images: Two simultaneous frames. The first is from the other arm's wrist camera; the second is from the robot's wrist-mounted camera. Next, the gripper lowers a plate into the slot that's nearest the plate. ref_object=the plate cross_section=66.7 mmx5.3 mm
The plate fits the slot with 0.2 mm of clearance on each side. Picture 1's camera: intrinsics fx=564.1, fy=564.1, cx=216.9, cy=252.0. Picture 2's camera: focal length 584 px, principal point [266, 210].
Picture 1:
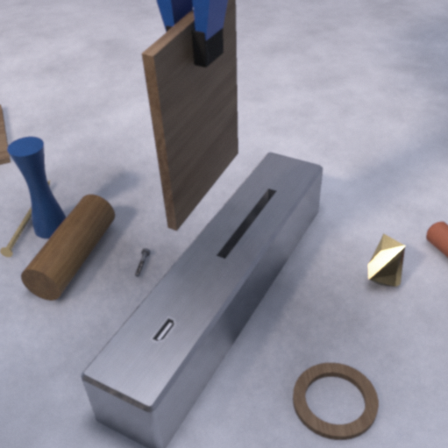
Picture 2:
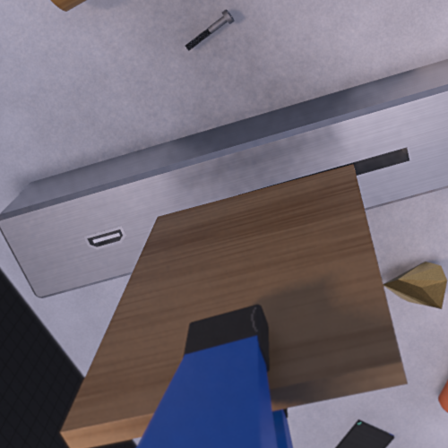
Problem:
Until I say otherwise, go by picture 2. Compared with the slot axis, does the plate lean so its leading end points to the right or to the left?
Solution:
right

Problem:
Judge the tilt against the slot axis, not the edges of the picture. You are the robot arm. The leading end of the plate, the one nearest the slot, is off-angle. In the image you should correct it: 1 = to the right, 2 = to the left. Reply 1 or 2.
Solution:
2

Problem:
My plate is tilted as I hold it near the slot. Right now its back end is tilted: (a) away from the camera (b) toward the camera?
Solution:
a

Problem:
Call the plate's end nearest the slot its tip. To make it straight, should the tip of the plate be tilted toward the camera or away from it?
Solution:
The tip should be tilted 2° away from the camera.

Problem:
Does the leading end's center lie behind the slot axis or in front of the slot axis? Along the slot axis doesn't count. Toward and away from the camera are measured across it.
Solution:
in front

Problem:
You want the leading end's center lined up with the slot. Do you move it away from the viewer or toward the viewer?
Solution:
away

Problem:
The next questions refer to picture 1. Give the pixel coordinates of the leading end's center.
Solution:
[205, 188]

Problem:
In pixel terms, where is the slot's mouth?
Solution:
[248, 221]

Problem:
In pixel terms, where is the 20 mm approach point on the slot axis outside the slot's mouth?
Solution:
[248, 193]

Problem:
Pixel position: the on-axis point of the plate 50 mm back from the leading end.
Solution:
[199, 105]

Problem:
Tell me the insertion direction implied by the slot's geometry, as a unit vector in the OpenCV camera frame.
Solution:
[0.04, 0.72, 0.69]

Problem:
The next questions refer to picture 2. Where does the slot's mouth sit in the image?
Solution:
[322, 178]

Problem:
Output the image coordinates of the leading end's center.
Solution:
[255, 197]

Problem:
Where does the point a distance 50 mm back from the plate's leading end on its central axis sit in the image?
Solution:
[243, 284]

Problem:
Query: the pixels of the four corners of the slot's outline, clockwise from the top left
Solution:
[237, 194], [407, 147], [409, 160], [242, 207]

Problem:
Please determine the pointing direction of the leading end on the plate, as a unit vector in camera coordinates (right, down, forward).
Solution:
[0.04, -0.45, 0.89]

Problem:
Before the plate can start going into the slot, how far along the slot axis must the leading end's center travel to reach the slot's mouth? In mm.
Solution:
34.9 mm

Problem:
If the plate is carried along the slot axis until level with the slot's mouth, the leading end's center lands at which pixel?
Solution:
[255, 162]

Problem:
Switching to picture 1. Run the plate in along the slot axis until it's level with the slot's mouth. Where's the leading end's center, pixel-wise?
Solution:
[208, 238]
